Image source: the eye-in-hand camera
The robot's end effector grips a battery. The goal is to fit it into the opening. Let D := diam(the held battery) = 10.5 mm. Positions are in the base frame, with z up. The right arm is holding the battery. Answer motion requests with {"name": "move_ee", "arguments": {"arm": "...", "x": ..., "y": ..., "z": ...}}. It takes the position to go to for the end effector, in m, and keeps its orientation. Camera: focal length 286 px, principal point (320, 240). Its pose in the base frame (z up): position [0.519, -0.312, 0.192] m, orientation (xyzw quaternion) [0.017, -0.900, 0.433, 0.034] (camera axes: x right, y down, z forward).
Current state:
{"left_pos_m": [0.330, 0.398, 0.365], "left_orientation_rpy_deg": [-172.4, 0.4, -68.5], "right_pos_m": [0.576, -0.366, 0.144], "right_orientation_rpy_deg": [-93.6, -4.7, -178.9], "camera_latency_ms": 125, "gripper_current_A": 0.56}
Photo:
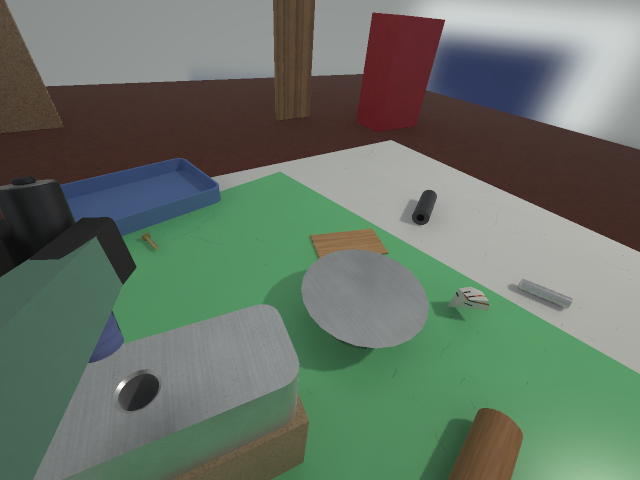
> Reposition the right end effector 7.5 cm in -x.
{"name": "move_ee", "arguments": {"arm": "right", "x": 0.501, "y": -0.366, "z": 0.144}}
